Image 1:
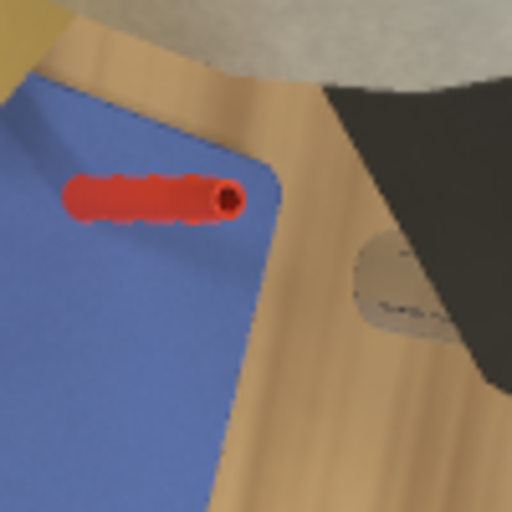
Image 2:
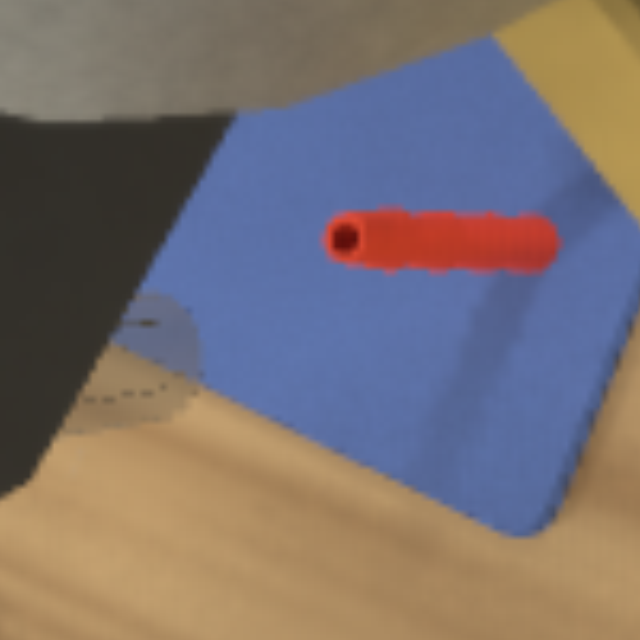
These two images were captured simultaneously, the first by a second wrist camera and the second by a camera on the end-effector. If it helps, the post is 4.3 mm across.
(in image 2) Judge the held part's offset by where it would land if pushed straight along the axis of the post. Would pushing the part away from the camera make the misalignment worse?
Yes
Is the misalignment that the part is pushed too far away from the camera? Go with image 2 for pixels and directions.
Yes
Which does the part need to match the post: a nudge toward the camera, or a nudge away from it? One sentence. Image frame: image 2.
It needs a nudge toward the camera.
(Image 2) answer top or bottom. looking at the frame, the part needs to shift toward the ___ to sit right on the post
top
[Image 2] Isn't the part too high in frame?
No
